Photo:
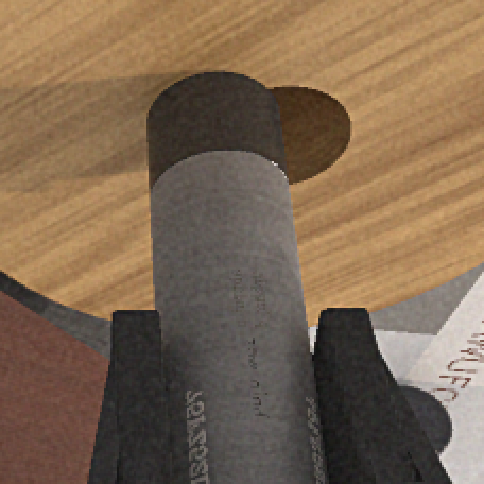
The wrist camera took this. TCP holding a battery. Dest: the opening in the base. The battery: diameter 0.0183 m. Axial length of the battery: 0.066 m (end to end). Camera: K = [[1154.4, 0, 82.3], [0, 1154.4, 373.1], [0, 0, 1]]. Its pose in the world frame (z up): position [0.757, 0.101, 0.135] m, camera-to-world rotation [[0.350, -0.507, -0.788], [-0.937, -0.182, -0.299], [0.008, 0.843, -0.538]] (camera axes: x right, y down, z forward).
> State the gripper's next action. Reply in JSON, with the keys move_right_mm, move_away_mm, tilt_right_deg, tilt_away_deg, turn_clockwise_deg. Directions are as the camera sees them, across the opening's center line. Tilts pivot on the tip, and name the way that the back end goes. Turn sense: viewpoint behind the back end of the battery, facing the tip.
{"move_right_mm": 8.9, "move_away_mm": 5.9, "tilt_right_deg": 0, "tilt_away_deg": 0, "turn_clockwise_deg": 0}

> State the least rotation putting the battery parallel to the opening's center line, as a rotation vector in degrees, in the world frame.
[0, 0, 0]

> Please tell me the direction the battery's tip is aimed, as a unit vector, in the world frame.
[-0.01, -0.01, -1.00]

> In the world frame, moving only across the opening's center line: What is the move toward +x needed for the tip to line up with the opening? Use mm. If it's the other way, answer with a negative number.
-0.3

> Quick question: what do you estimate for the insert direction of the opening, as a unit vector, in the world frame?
[0.00, 0.00, -1.00]
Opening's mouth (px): [279, 139]
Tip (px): [212, 120]
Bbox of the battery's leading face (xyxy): [146, 69, 278, 166]
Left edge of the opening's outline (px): [209, 149]
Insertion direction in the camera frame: [-0.01, -0.84, 0.54]

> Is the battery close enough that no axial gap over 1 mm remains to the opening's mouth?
Yes
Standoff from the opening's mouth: 0.2 mm
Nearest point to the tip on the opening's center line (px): [279, 140]
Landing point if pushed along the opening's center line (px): [212, 118]
